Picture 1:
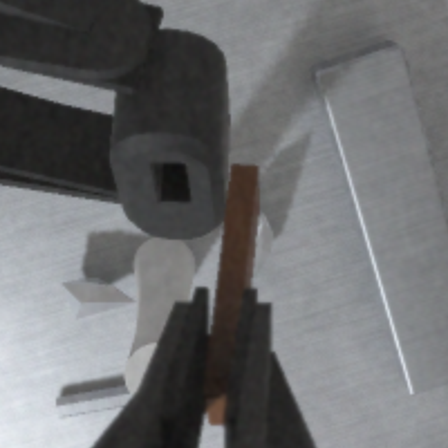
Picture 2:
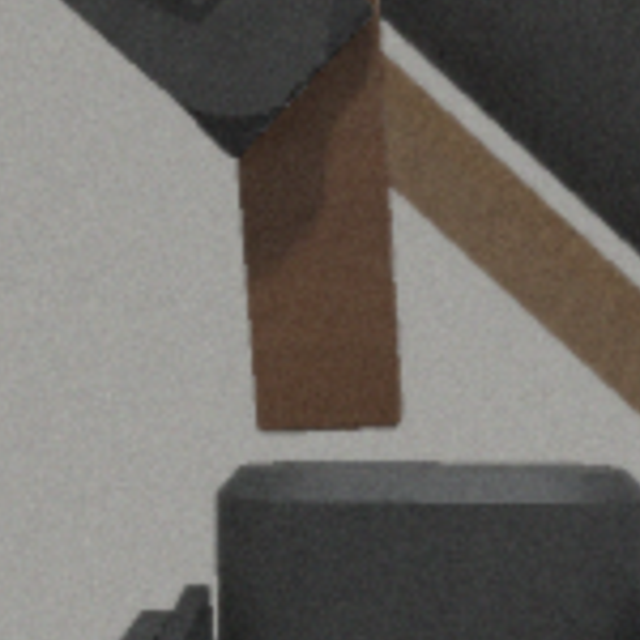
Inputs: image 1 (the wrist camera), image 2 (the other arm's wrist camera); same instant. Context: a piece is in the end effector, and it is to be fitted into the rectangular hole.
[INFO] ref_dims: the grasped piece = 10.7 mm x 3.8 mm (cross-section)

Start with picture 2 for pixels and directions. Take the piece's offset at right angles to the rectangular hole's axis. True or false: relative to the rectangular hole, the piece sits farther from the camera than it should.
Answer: True
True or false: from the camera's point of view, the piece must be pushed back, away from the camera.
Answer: False
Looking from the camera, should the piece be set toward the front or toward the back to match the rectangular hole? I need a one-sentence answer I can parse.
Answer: It should be set toward the front.
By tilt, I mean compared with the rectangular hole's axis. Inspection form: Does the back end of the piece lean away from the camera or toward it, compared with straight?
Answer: The back end leans 4° toward the camera.
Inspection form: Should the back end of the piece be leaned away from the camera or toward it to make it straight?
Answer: The back end should be leaned 4° away from the camera.
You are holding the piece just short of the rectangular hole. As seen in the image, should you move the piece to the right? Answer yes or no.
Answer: Yes
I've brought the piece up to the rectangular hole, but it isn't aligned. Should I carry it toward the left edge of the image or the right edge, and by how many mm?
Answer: The right edge, 3.1 mm
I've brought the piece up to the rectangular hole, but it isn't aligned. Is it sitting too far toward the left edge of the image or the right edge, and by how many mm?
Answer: The left edge, 3.1 mm
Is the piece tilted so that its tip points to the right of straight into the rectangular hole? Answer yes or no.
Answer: yes
